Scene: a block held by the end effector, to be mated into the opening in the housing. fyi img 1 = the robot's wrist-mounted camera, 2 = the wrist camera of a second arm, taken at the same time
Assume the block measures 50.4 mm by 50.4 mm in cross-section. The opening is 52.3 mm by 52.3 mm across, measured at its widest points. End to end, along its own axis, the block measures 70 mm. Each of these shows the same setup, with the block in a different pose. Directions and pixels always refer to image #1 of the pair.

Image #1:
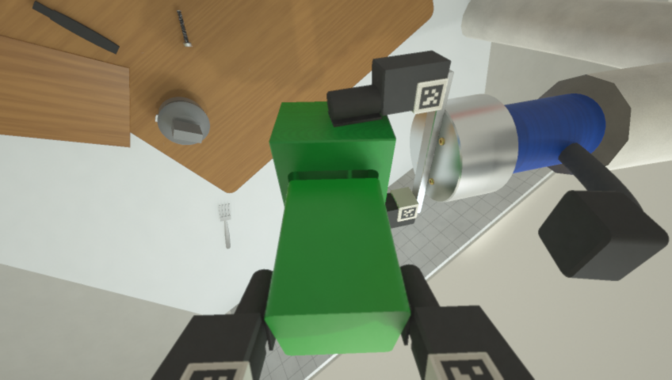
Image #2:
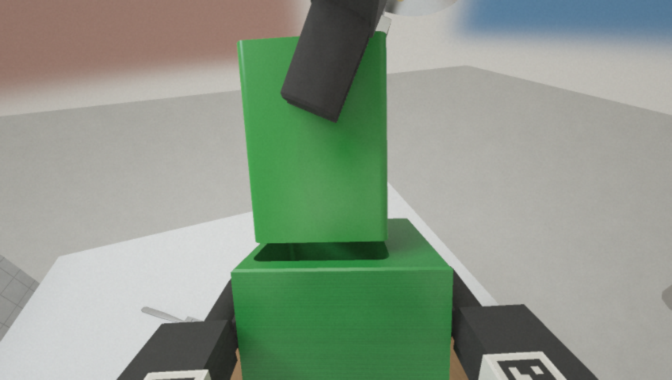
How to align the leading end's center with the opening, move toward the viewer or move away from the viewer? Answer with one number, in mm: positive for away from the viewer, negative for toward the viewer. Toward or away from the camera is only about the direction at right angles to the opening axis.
0.5
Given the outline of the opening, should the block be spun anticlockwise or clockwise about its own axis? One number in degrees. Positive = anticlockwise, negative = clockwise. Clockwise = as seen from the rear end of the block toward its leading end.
0
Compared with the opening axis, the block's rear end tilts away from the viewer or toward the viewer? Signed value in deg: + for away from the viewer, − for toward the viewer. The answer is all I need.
0
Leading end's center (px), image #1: [335, 210]
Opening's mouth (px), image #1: [334, 202]
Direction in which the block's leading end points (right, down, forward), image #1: [-0.03, -0.69, 0.72]

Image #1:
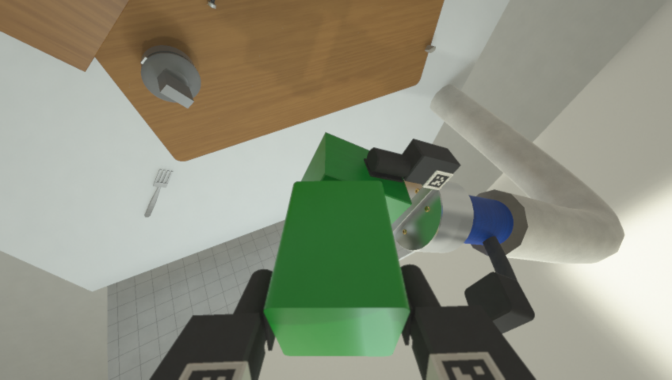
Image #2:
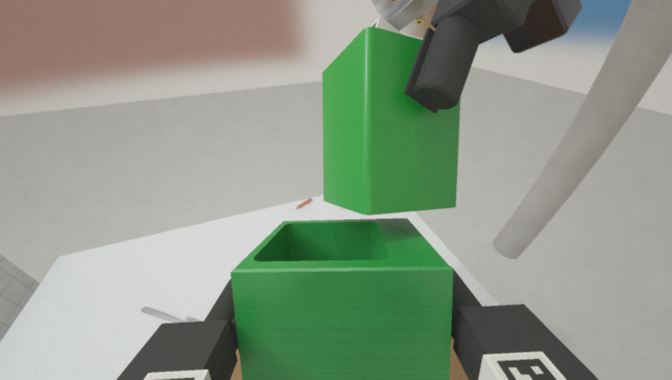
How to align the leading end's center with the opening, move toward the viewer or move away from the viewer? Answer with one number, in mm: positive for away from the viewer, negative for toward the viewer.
33.0
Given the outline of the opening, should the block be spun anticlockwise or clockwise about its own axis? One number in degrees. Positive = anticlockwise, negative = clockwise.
-27
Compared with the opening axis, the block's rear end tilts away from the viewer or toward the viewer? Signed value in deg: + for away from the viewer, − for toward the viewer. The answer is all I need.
-3
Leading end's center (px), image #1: [338, 213]
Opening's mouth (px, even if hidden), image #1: [339, 230]
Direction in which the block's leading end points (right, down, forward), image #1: [0.00, -0.65, 0.76]

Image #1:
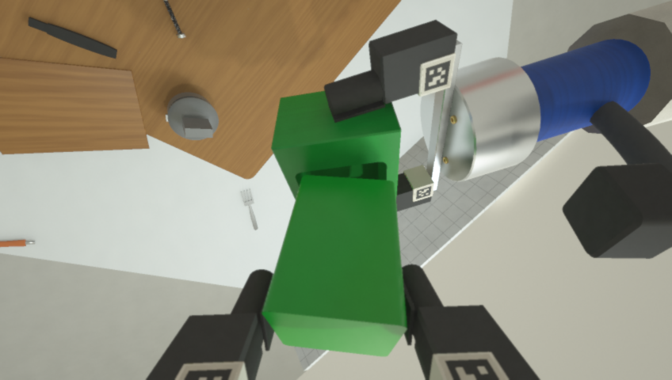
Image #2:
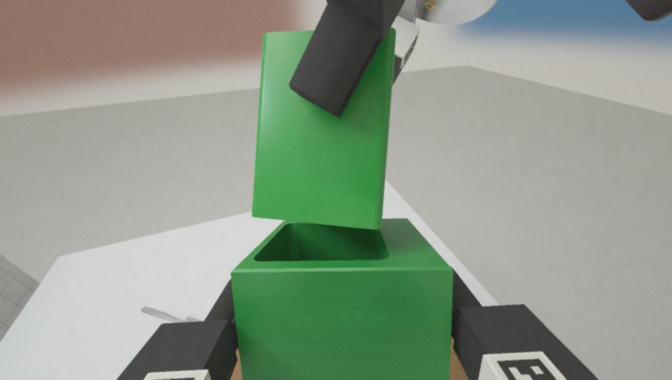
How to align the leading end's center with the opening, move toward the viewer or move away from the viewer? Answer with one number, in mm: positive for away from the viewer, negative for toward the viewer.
0.9
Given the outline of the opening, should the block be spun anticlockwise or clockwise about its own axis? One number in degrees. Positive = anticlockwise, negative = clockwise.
8
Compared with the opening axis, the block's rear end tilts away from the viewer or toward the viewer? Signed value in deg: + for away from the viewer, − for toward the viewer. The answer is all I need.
-5
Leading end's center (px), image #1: [346, 208]
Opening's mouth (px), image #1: [345, 195]
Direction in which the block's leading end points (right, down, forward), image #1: [0.10, -0.72, 0.69]

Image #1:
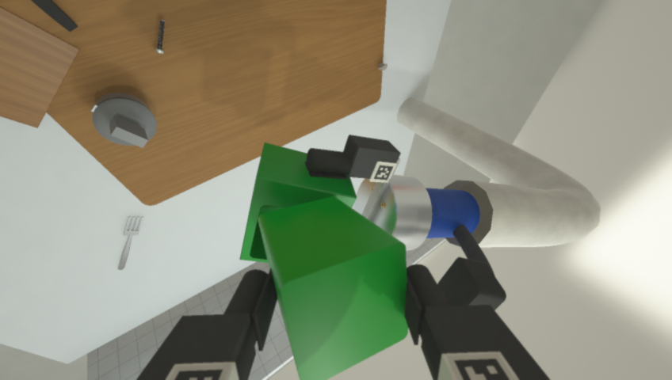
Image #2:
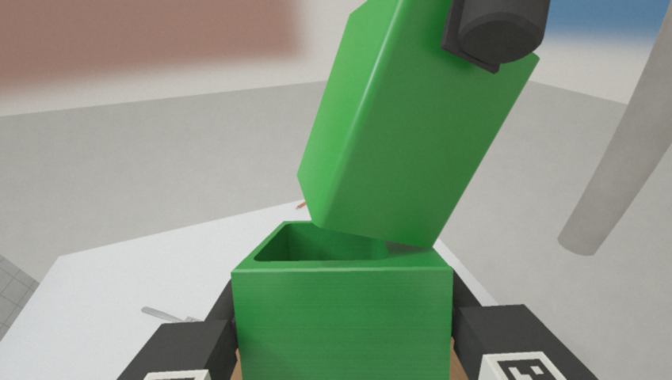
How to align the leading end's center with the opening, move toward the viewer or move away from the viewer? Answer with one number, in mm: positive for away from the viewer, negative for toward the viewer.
13.0
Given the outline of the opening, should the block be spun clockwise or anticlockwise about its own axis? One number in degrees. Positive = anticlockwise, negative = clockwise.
-21
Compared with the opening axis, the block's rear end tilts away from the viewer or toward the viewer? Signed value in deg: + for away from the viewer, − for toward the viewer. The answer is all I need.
-21
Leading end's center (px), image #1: [305, 240]
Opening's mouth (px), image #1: [292, 238]
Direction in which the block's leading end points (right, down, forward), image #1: [-0.40, -0.25, 0.88]

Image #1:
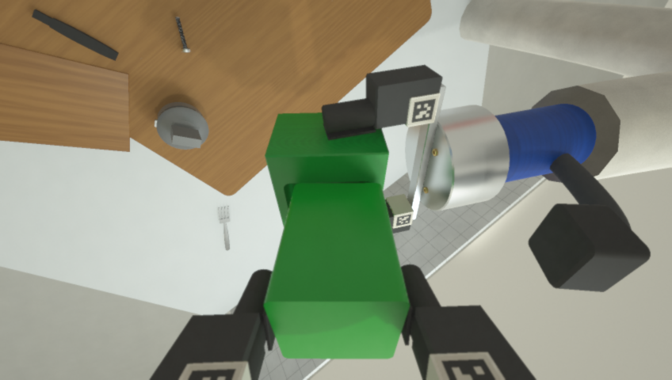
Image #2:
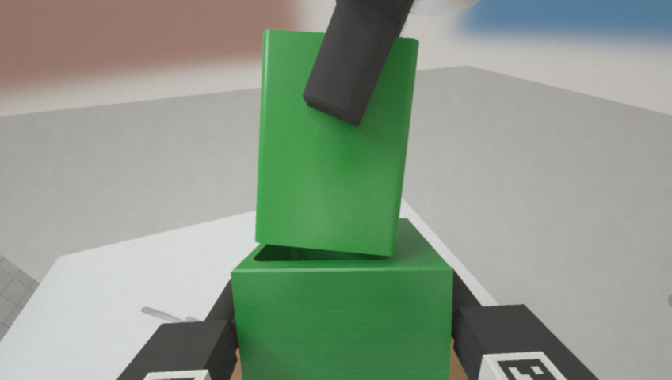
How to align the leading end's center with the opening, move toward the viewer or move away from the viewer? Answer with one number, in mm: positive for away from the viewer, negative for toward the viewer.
2.3
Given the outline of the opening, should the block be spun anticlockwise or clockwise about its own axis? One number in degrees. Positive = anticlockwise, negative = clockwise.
0
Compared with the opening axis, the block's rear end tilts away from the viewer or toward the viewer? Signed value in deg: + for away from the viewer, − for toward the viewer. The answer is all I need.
-7
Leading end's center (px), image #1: [338, 216]
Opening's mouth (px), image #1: [329, 212]
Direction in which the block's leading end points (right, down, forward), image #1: [0.01, -0.60, 0.80]

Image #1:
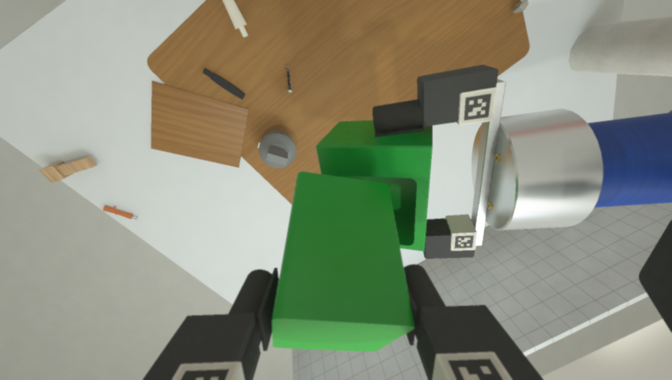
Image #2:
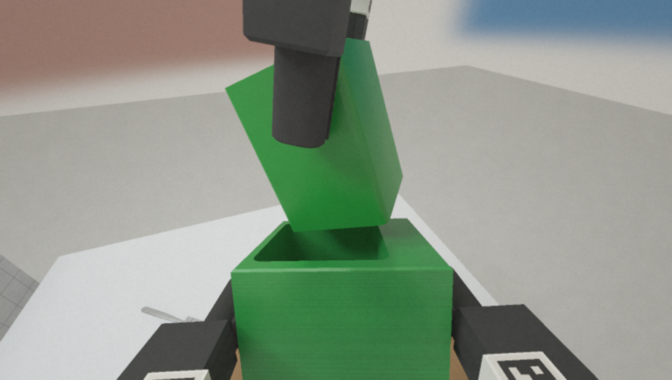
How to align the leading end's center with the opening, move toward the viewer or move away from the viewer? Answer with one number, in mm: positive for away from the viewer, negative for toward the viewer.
3.6
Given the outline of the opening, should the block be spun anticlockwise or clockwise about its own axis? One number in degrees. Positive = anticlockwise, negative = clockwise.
21
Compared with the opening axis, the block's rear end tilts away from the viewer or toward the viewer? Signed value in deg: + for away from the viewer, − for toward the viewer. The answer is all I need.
9
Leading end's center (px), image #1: [336, 206]
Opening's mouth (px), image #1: [373, 212]
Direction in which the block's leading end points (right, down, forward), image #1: [0.01, -0.74, 0.67]
